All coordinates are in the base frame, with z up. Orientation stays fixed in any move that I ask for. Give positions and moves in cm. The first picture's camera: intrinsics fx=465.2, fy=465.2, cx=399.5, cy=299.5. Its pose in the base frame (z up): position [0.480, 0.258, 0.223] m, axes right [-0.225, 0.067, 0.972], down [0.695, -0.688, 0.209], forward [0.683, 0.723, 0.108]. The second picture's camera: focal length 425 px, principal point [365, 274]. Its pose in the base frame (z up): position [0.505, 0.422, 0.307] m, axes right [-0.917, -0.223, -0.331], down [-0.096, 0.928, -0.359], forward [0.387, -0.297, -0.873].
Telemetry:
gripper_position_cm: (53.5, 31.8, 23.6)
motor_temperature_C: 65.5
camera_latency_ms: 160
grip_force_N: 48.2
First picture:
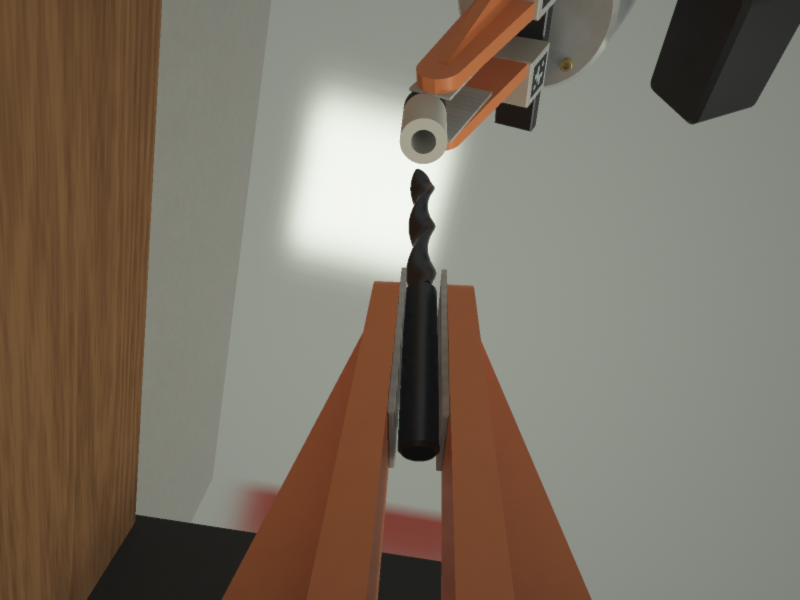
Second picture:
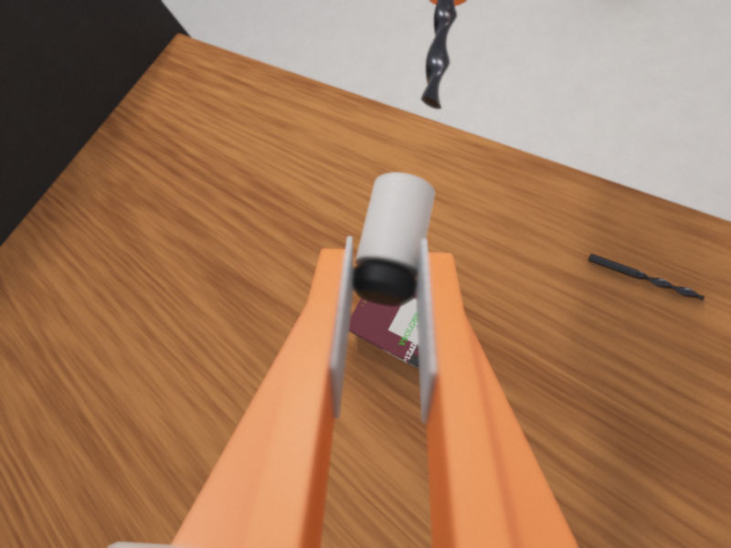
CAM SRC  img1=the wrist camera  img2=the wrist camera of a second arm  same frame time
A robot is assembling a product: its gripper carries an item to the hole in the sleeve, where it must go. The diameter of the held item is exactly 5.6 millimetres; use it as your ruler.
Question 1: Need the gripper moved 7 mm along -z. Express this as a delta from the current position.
(0.0, 0.0, -0.7)
